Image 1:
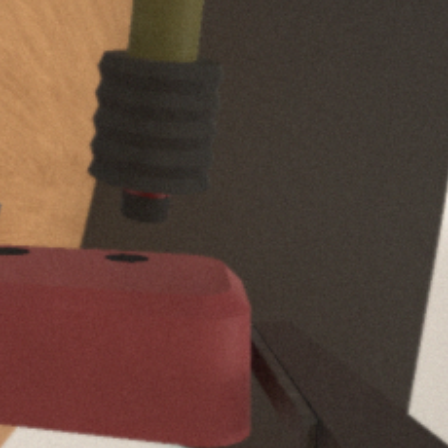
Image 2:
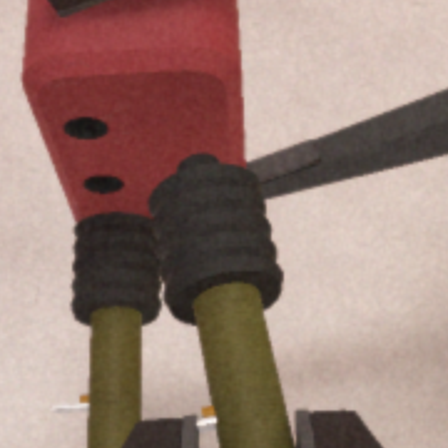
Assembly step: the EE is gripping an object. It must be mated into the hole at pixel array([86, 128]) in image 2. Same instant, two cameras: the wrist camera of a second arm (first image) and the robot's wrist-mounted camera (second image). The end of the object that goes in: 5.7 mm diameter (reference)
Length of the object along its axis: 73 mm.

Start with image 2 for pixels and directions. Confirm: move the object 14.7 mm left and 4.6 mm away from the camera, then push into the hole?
Not yet. Tilt the object's tail end 8° left and 7° away from the camera, pivoting on its tip. Then make that move, and slide it straight in.
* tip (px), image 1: (143, 215)
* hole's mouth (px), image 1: (126, 257)
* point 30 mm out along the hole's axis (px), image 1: (127, 42)
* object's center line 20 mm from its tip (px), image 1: (162, 49)
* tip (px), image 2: (198, 165)
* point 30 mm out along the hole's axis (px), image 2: (77, 347)
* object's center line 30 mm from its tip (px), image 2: (245, 389)
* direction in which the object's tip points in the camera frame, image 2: [-0.18, -0.76, 0.62]
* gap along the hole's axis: 8.1 mm
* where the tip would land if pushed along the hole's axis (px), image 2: (196, 111)
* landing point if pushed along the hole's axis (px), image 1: (143, 283)
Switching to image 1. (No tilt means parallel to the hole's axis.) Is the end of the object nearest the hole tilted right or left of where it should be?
left
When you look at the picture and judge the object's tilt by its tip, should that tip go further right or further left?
The tip should go further right.
